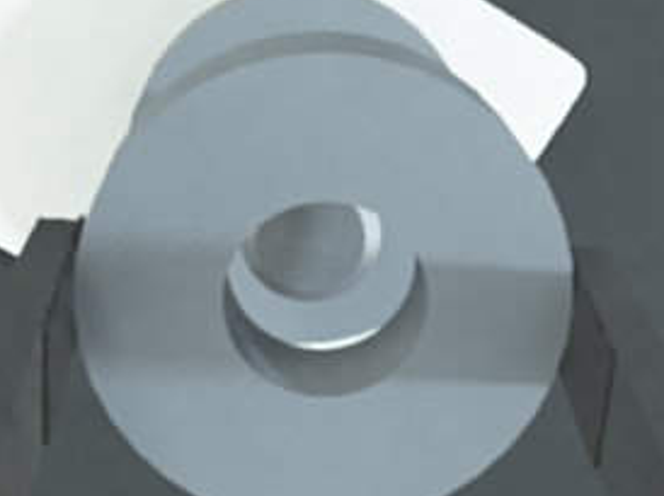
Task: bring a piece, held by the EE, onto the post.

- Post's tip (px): (310, 239)
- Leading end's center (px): (321, 259)
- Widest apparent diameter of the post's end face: 111 px
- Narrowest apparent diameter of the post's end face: 106 px
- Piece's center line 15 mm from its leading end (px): (325, 298)
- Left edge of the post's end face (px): (255, 244)
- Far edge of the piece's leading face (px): (341, 468)
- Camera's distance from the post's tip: 20.1 cm
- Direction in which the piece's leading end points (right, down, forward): [-0.07, -0.30, 0.95]
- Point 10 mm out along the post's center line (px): (312, 261)
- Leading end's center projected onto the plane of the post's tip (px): (317, 222)
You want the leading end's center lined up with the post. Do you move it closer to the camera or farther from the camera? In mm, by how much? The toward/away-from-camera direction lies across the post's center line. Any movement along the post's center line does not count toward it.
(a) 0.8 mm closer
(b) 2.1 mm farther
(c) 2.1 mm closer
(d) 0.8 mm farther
b
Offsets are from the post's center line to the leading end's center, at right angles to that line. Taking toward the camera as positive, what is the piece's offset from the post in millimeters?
2.1 mm
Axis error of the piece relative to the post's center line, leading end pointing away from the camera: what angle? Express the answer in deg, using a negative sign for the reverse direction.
0.0
